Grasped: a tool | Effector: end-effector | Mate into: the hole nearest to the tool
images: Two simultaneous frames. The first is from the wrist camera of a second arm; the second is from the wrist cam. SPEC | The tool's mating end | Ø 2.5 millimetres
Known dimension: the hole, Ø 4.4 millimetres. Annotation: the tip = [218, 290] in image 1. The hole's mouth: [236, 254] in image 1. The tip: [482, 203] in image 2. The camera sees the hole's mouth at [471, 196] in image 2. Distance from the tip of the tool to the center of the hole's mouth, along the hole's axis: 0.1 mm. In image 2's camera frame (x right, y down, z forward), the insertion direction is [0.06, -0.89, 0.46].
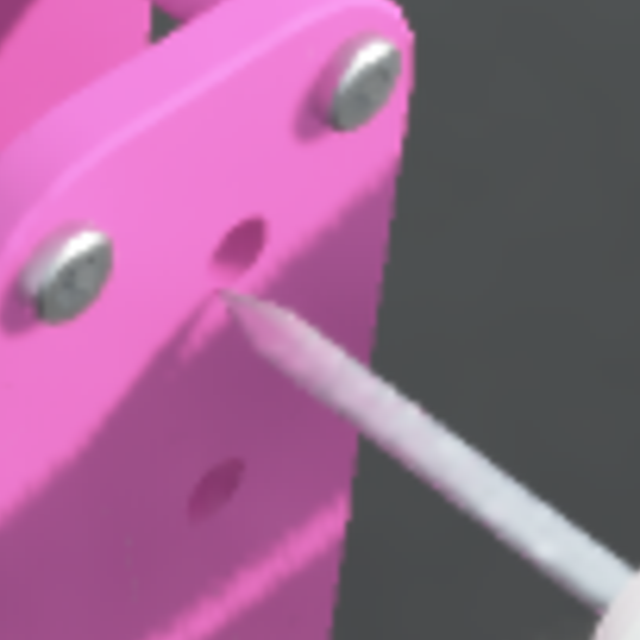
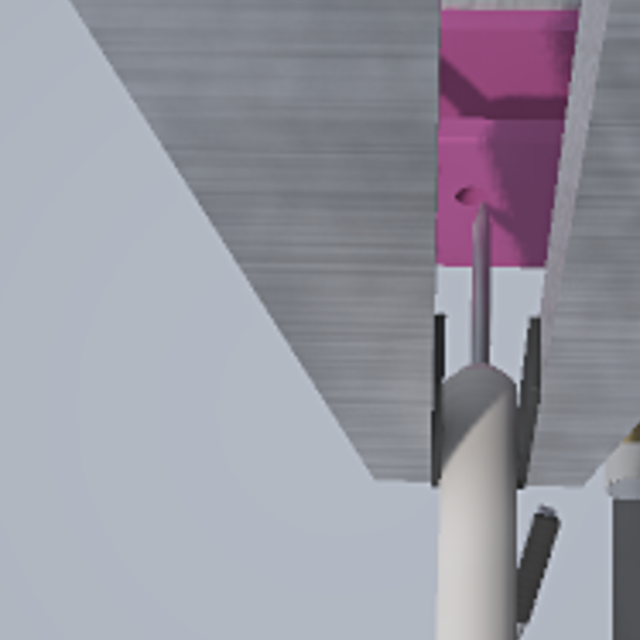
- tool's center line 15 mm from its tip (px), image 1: [444, 461]
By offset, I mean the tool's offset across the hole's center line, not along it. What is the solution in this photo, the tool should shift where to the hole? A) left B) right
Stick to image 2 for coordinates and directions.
A
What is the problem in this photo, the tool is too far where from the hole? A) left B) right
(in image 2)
B
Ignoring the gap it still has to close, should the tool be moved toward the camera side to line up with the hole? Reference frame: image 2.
Yes
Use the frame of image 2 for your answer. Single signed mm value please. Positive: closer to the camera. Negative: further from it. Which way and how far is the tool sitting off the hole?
-1
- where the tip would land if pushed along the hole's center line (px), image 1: [216, 288]
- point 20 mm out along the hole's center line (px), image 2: [469, 322]
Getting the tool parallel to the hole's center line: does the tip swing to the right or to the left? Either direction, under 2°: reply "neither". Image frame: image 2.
neither
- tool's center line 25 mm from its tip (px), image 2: [480, 362]
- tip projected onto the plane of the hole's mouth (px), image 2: [482, 202]
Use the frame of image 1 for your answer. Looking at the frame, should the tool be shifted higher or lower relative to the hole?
Higher
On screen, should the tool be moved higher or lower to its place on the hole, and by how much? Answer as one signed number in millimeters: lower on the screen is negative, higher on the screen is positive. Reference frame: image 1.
+2 mm
